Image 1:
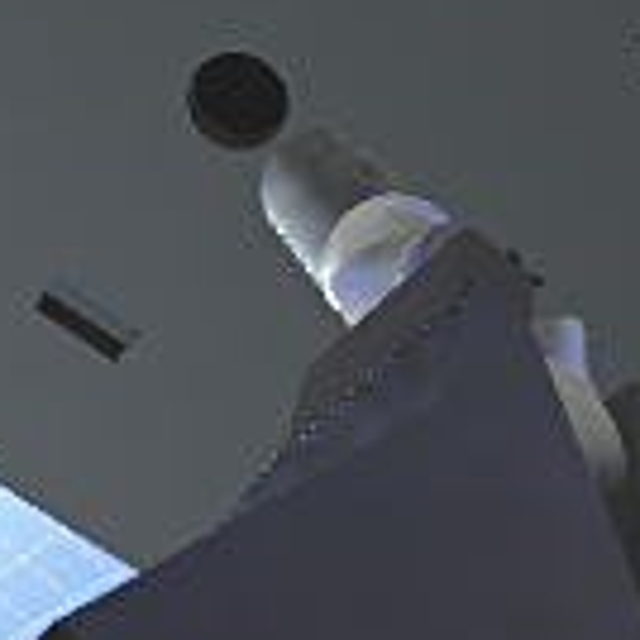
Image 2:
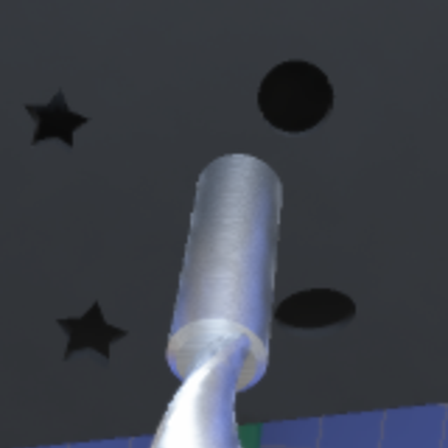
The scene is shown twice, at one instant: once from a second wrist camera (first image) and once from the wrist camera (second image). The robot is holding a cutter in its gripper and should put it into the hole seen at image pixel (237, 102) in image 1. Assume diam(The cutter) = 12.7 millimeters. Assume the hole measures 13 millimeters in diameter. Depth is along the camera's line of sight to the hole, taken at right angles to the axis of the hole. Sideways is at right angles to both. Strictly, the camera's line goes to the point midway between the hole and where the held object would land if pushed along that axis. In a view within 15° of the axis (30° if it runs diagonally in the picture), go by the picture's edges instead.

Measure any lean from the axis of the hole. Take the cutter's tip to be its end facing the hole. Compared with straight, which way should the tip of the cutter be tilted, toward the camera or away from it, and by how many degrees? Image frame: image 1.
Toward the camera, 19°

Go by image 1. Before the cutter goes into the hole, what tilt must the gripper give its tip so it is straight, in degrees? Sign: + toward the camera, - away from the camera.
+19°

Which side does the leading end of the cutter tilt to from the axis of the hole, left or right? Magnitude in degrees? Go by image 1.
Left, 11 degrees

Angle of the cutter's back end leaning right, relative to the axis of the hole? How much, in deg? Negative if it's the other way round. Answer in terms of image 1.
11

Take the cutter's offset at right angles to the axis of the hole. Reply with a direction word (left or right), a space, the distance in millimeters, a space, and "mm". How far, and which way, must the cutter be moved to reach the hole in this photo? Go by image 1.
left 12.3 mm

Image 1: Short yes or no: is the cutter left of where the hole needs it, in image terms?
No
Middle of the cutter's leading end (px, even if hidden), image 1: [316, 185]
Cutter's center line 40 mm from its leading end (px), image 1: [394, 266]
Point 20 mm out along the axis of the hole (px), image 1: [206, 163]
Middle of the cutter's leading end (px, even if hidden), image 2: [240, 186]
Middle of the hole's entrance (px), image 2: [295, 99]
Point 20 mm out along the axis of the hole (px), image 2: [303, 116]
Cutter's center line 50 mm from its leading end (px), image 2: [209, 415]
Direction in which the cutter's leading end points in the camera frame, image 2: [0.03, -0.66, 0.75]
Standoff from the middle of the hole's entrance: 26.7 mm
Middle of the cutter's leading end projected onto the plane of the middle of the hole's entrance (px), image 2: [238, 154]
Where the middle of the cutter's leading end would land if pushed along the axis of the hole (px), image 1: [345, 100]

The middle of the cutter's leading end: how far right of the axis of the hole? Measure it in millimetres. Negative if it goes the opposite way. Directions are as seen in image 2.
-10.0

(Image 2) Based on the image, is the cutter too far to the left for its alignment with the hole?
Yes

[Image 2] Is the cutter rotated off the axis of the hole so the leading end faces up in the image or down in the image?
Up

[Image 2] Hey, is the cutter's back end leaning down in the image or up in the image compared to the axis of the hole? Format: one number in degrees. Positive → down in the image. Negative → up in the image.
21
